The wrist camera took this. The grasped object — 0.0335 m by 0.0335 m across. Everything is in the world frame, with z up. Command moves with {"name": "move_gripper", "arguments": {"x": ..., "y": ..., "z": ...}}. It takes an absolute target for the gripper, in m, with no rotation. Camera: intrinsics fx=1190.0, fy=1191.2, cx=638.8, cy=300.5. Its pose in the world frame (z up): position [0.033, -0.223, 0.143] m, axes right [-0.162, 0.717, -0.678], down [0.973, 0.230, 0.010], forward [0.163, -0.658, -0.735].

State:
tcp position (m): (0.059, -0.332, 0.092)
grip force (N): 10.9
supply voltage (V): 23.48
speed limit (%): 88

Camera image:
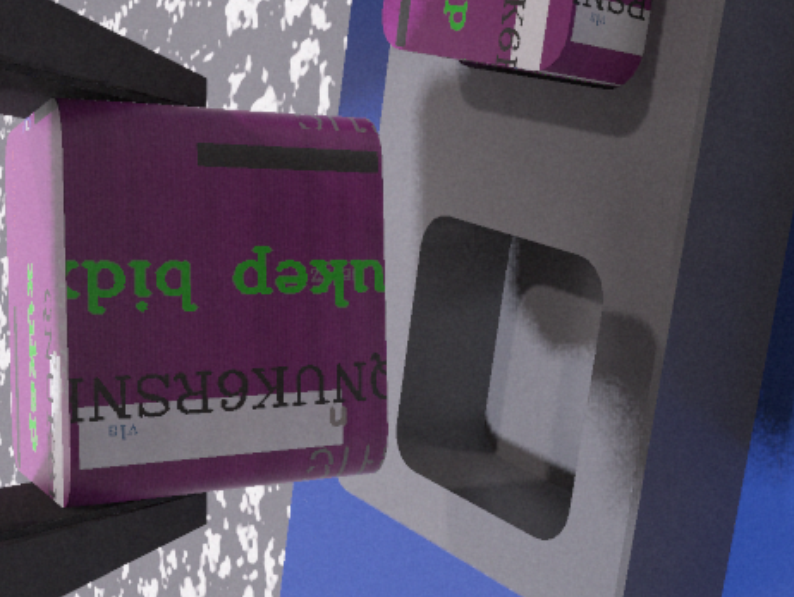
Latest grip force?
10.9 N
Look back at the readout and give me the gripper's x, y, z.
(0.059, -0.332, 0.092)
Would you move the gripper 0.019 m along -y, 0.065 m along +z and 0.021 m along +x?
{"name": "move_gripper", "arguments": {"x": 0.080, "y": -0.351, "z": 0.157}}
